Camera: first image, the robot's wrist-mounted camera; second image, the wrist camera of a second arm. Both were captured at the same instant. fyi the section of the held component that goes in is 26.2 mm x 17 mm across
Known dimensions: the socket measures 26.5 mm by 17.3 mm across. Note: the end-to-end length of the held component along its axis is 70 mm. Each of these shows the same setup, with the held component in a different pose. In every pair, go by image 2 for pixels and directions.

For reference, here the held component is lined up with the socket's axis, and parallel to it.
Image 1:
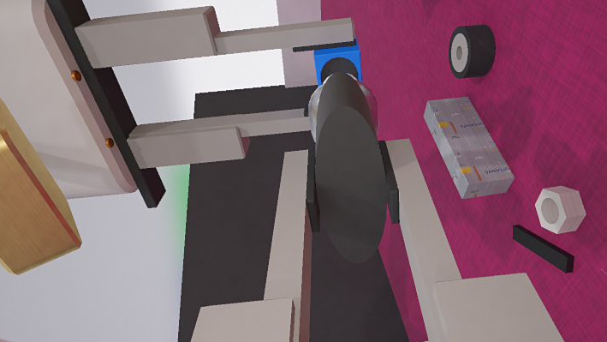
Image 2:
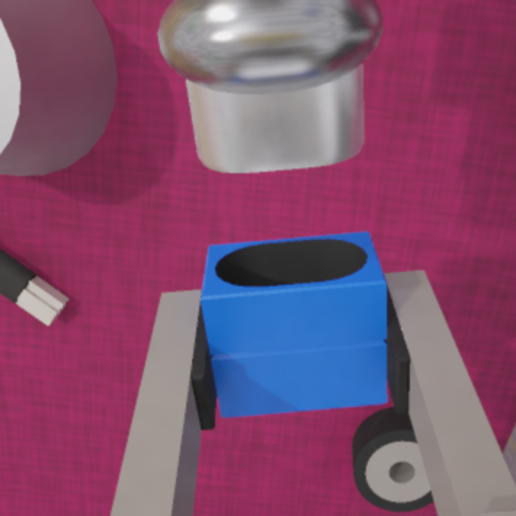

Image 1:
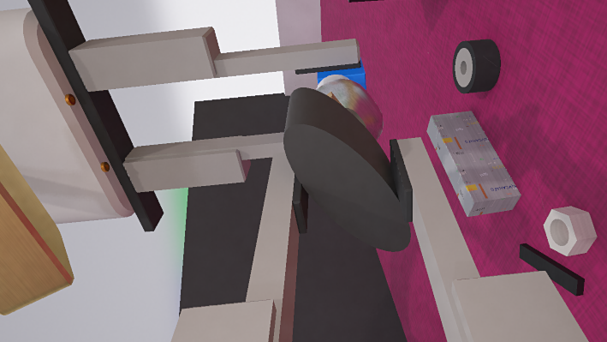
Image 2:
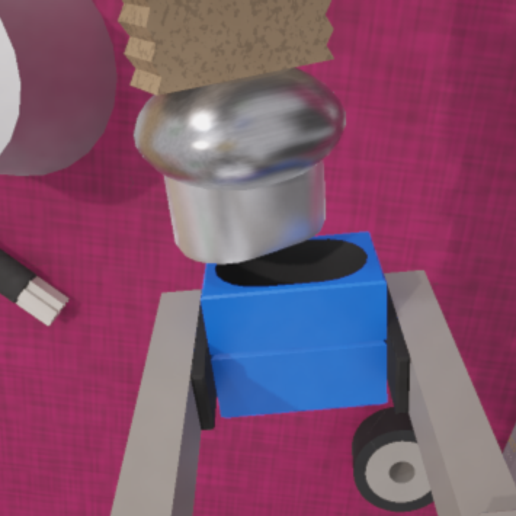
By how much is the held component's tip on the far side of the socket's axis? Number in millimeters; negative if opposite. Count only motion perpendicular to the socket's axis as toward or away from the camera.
0
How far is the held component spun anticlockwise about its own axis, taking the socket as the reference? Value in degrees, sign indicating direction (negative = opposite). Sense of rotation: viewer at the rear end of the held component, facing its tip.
32
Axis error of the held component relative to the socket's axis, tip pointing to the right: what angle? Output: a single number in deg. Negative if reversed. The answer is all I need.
-1
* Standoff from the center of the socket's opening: 6 mm

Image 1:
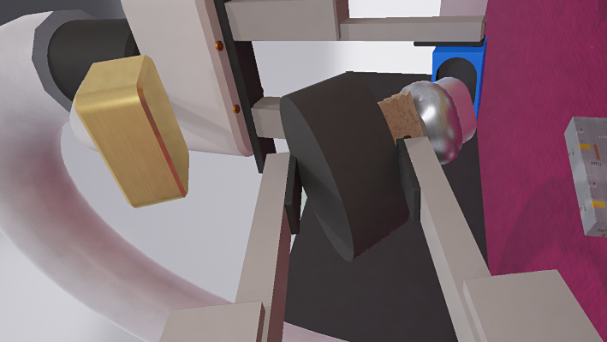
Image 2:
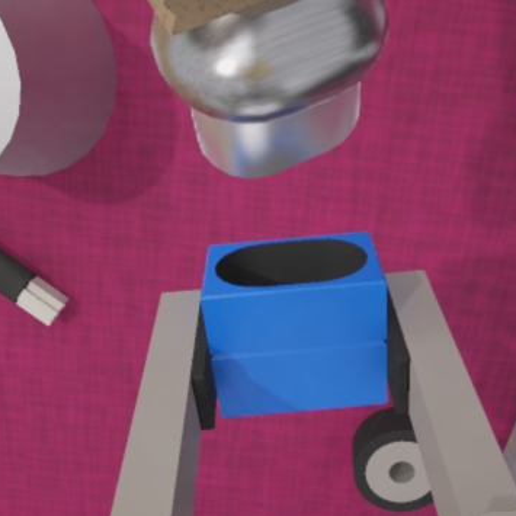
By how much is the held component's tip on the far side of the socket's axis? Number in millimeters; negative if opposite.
3
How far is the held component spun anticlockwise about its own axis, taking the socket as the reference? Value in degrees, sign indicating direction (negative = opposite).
23
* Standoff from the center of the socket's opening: 22 mm

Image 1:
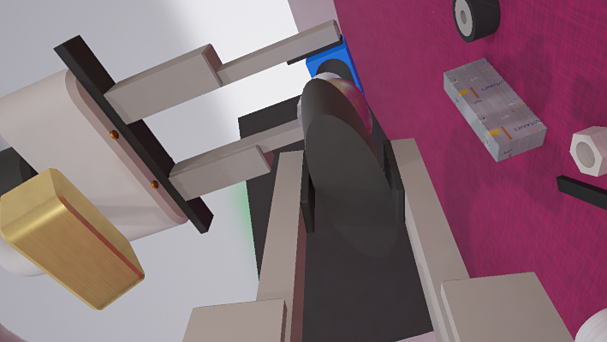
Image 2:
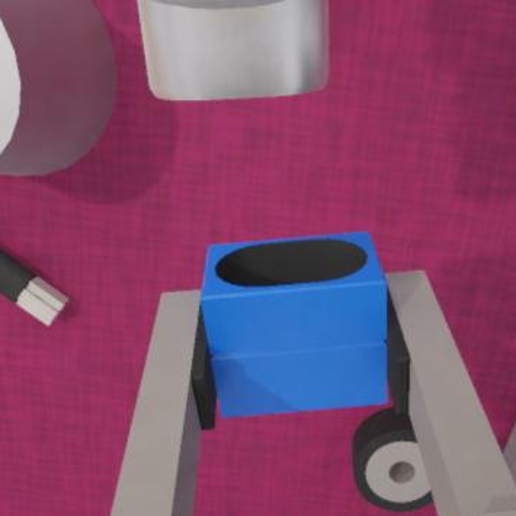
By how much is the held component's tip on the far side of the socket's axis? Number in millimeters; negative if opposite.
-2
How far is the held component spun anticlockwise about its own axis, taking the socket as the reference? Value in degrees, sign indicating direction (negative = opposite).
0
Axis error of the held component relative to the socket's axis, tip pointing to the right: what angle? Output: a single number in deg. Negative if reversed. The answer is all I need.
-2
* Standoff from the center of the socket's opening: 29 mm

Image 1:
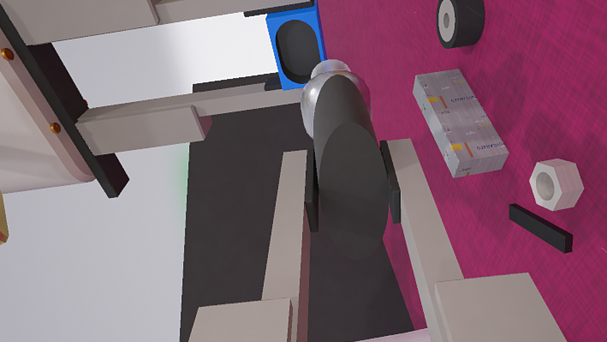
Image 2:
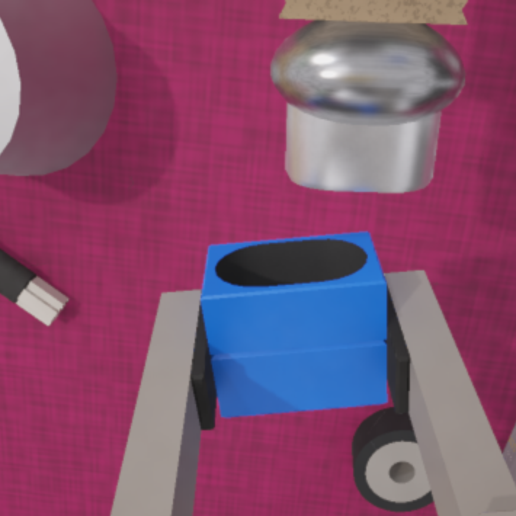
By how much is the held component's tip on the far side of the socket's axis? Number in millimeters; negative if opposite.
13
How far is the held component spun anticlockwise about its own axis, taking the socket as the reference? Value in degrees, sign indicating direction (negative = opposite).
-3
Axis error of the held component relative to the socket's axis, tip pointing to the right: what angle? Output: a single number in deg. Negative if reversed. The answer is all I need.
-6
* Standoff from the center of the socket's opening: 9 mm

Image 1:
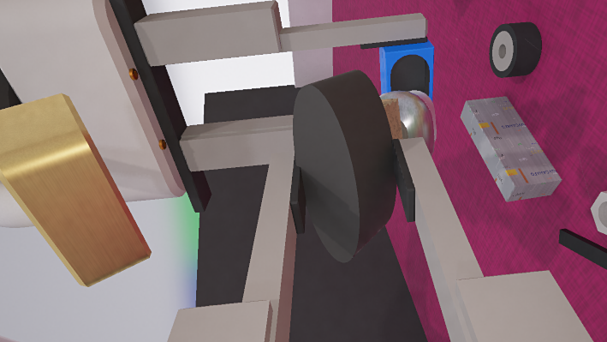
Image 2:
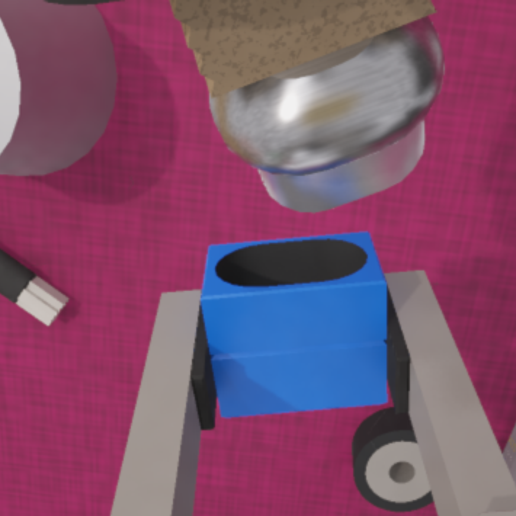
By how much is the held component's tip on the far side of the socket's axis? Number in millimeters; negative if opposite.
0
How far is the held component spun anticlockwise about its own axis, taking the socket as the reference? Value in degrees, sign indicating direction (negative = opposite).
8
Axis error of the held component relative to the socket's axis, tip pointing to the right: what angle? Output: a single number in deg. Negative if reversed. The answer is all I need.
9
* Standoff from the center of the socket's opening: 17 mm
